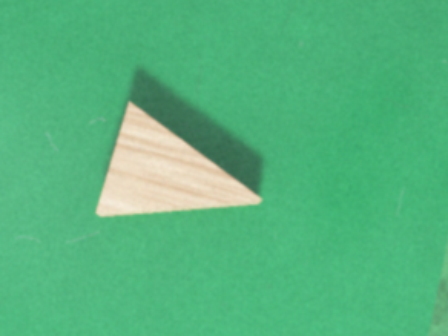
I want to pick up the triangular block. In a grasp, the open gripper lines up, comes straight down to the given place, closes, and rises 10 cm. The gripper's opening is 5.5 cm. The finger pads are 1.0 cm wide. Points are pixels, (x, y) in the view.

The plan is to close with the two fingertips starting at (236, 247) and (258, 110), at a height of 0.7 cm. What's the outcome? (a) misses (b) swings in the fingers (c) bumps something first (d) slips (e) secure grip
e
